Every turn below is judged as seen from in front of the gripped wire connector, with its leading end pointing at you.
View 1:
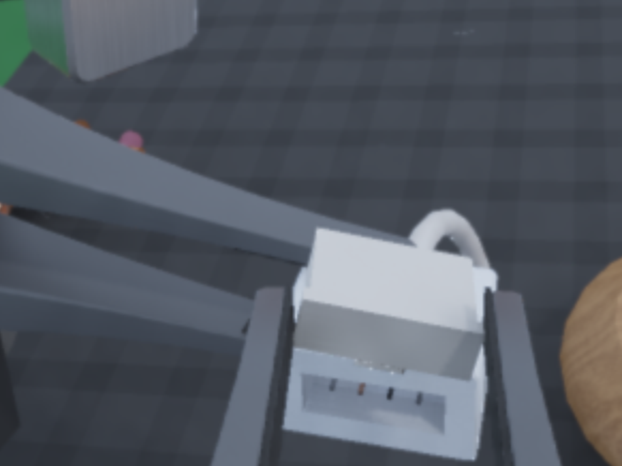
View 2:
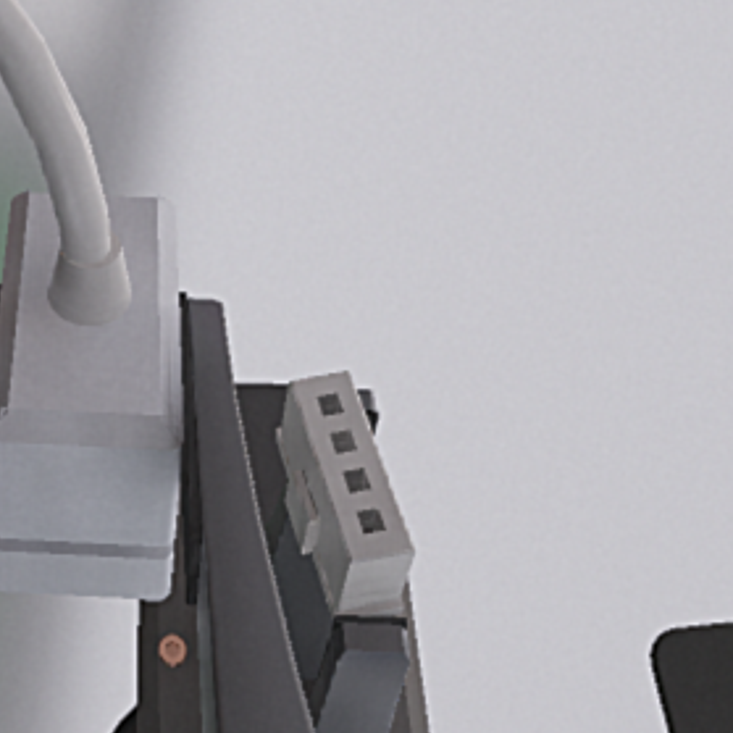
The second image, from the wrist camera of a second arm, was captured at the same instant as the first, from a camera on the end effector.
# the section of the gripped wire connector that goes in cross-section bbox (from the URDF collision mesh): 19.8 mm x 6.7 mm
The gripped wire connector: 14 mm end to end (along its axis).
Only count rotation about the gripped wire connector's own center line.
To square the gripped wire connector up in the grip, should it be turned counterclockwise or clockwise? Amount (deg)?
13° clockwise
